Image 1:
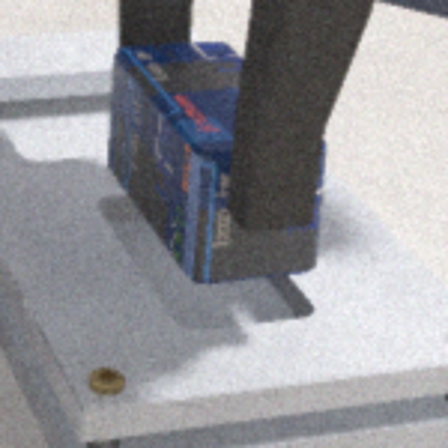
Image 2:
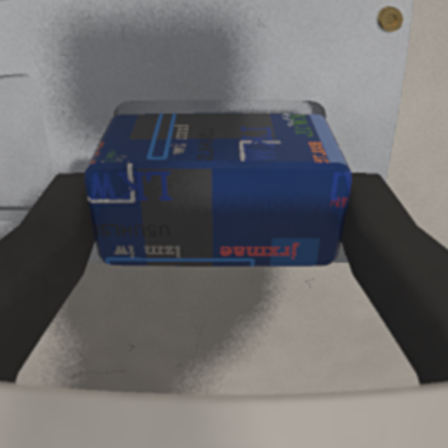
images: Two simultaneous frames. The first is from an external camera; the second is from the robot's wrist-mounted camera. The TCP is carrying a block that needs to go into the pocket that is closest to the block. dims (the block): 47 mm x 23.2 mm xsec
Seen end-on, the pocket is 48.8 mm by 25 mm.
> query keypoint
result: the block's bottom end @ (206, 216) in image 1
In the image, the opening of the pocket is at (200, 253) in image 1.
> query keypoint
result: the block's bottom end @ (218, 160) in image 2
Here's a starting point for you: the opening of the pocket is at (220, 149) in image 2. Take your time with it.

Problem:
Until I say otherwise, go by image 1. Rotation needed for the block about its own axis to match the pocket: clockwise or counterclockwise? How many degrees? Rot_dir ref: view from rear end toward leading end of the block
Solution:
0°
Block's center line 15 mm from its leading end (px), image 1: (211, 137)
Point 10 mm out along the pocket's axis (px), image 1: (203, 201)
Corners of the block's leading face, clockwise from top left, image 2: (112, 117), (324, 117), (314, 201), (122, 200)
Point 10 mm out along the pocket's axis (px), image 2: (220, 169)
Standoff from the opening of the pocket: 6.9 mm
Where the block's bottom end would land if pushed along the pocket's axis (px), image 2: (218, 146)
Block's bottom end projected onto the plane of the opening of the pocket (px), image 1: (203, 252)
